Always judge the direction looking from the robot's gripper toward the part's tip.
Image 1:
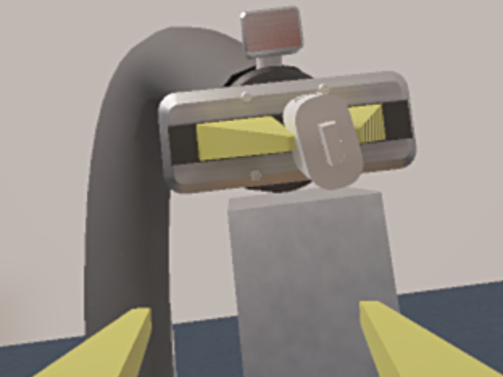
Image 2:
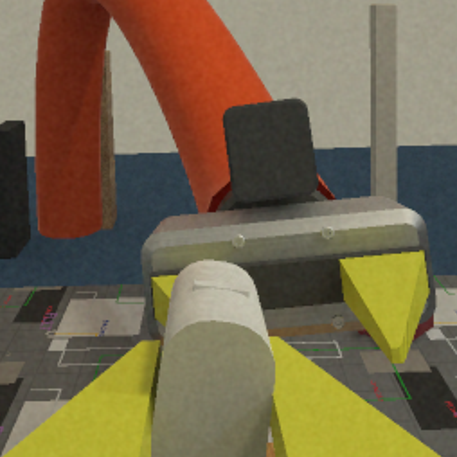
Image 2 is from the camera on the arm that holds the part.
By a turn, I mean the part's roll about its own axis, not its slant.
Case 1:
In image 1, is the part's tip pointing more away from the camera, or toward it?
Toward
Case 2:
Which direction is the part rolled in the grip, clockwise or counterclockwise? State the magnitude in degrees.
Clockwise, 9°
